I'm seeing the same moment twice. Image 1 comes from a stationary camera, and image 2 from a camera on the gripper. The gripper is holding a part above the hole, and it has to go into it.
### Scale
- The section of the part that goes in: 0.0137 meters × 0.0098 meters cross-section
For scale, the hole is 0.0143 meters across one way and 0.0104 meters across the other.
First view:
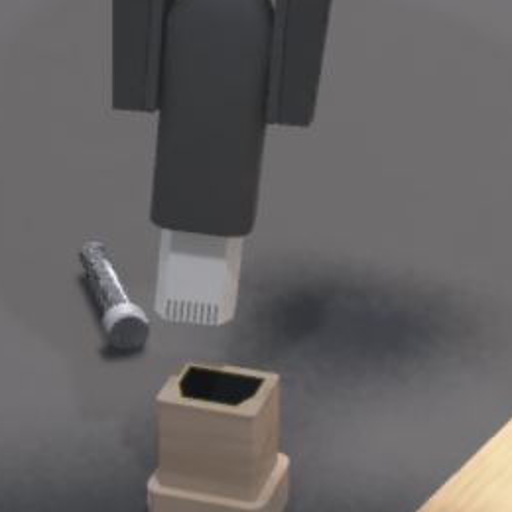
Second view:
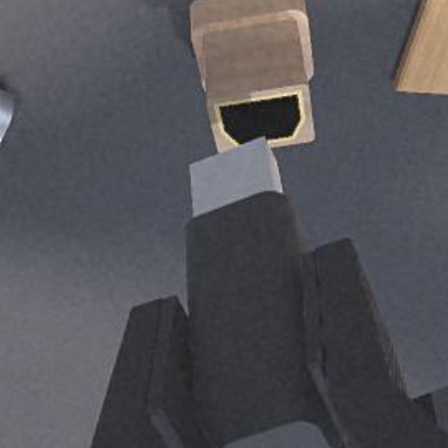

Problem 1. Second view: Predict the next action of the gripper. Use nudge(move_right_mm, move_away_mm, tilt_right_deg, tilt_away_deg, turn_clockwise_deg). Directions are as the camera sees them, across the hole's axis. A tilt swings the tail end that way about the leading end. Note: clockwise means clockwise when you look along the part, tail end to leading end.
nudge(5.2, 1.6, -2, 10, 13)
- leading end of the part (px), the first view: (194,313)
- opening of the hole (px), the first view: (218,386)
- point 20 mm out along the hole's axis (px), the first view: (217,289)
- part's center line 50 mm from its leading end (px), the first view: (221,37)
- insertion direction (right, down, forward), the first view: [-0.06, 0.88, 0.47]
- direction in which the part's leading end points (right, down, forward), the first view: [-0.14, 0.94, 0.32]
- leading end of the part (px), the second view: (237,170)
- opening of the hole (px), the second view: (261,120)
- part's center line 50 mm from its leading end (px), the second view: (270,398)
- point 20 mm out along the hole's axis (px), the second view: (271,203)
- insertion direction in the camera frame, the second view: [-0.07, -0.77, 0.63]
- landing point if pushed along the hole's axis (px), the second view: (232,117)
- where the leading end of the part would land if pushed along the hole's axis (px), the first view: (195,376)
